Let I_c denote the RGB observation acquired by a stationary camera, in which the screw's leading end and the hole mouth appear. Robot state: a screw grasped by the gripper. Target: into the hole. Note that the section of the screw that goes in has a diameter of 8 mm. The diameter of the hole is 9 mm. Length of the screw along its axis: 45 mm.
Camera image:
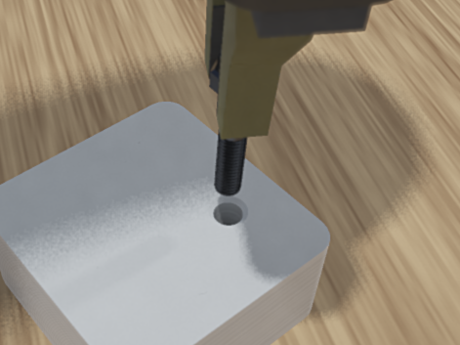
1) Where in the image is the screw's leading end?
[227, 186]

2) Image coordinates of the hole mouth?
[228, 210]

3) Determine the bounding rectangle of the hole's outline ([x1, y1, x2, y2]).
[213, 199, 243, 222]

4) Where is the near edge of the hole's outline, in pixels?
[227, 222]

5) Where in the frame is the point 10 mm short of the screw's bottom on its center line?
[229, 163]

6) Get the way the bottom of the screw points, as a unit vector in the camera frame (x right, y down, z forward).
[0.00, 0.62, 0.78]

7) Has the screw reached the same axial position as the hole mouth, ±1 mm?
No

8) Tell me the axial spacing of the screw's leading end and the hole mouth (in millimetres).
10.6 mm

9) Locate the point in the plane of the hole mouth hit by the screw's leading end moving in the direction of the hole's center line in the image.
[225, 210]

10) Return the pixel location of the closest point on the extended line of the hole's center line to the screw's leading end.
[230, 187]

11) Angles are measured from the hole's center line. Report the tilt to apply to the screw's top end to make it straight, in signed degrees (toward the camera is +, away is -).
-3°

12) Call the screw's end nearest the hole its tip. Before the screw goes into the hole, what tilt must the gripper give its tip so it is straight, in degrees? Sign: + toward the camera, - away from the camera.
+3°

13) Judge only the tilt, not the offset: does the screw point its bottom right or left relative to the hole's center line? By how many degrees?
Left, 1°

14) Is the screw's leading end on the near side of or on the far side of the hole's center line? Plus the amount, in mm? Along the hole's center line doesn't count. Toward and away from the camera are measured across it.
Far side, 0.2 mm
